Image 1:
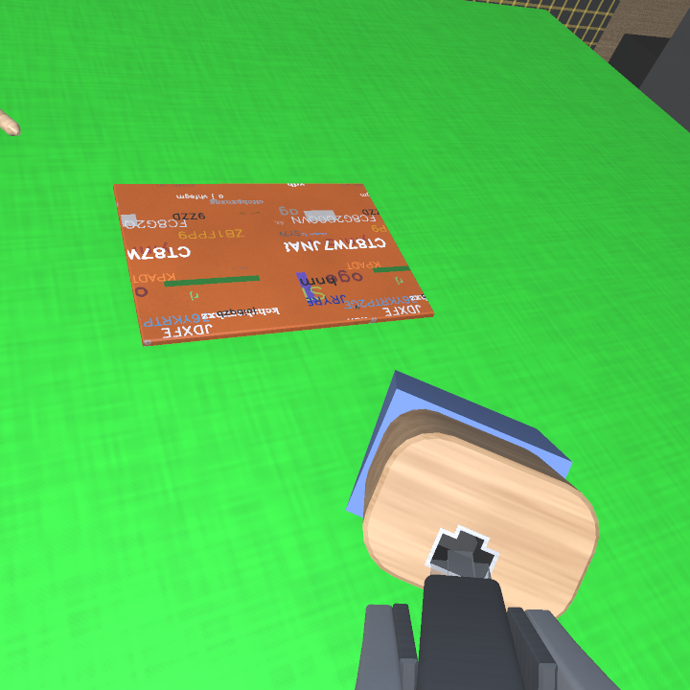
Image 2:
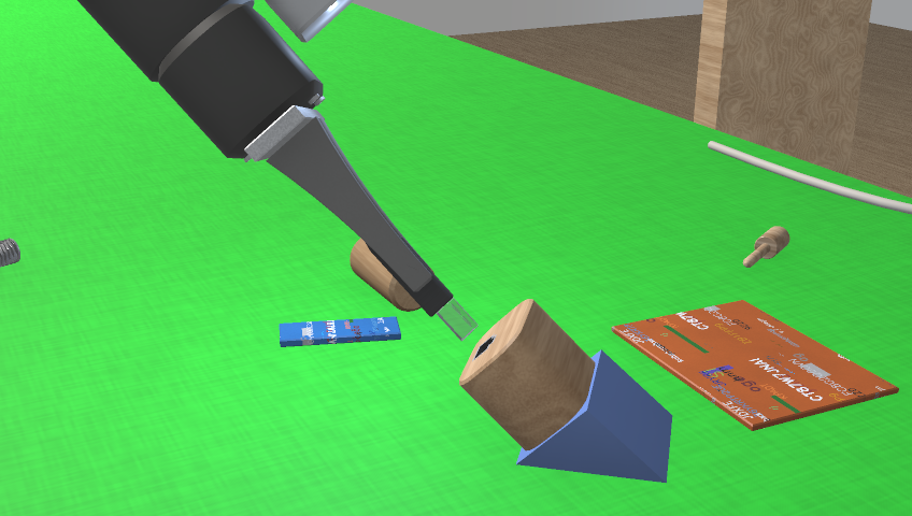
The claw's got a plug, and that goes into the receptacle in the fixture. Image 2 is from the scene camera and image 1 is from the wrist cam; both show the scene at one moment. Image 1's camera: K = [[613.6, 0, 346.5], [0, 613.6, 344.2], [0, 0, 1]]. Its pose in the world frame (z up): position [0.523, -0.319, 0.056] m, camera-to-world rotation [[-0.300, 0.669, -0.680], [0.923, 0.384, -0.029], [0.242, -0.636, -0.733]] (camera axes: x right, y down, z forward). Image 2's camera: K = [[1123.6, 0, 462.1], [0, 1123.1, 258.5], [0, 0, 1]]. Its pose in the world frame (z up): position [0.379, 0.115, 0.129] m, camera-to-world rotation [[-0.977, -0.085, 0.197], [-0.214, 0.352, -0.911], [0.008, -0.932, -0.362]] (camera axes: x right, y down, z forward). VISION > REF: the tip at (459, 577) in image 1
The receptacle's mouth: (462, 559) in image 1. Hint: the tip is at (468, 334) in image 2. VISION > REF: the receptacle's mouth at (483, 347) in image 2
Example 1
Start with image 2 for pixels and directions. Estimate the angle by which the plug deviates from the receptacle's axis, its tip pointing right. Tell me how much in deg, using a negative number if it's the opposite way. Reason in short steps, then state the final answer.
Tip at (468, 334)
20 mm back along its center line: (434, 297)
If it were straight, that would be at (432, 299)
The difference has a component of 2.2 px right
At about 2.52 px/mm, that's 2.2 / 2.52 = 0.9 mm
Its back end leans asin(0.9 / 20) = 3° that way, so its tip points left
Final answer: -3
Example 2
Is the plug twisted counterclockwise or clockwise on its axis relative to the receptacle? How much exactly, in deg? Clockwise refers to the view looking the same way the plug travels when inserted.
counterclockwise, 21°
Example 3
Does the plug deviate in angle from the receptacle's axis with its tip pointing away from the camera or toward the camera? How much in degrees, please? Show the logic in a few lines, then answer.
If it were straight, the plug would be seen about 81° from end-on
It's seen about 87° from end-on
Its back end leans 87 - 81 = 6° away from the camera, so its tip points toward the camera
Final answer: toward, 6°
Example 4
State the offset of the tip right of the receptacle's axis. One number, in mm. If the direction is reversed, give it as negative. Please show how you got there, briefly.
Tip at (468, 334), receptacle at (483, 347)
Gap along the axis ≈ 7.8 mm
Pushed straight in, it lands at (481, 348)
Its miss has a component of 1.6 px left
Scale that way ≈ 2.52 px/mm
Offset = 1.6 / 2.52 = 0.6 mm
Final answer: -0.6
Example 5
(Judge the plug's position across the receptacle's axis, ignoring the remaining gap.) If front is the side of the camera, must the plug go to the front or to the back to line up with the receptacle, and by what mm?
To the front, 1.7 mm.
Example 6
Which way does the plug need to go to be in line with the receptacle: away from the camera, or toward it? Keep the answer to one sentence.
It needs to go toward the camera.
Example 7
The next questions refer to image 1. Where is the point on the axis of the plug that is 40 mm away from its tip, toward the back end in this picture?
(467, 683)
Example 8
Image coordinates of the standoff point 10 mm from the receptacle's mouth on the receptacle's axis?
(469, 578)
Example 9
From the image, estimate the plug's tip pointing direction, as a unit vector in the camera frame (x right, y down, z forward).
[0.15, 0.00, 0.99]
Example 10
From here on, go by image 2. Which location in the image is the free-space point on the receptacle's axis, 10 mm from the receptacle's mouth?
(465, 330)
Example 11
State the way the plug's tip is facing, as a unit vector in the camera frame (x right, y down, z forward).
[0.67, 0.74, 0.01]
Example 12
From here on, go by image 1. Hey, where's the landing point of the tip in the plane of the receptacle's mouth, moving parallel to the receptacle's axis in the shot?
(454, 562)
